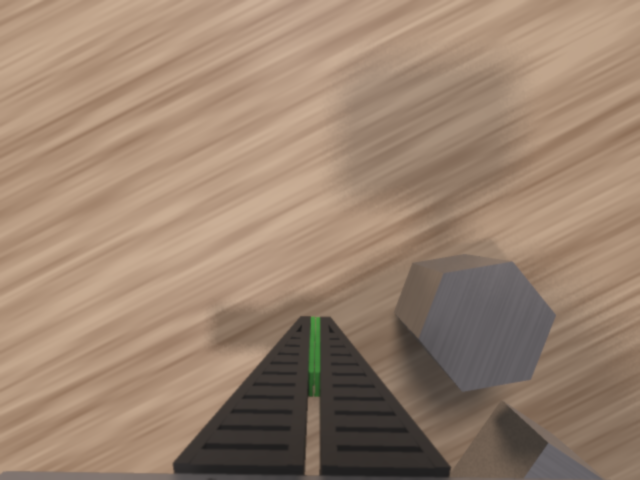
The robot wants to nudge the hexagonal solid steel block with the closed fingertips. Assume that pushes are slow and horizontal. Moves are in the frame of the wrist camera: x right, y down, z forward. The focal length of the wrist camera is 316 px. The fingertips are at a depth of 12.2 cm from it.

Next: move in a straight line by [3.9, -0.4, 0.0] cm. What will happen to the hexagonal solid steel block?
It slides along with almost no turn.

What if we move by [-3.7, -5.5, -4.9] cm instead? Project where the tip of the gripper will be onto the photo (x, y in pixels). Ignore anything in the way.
[152, 147]
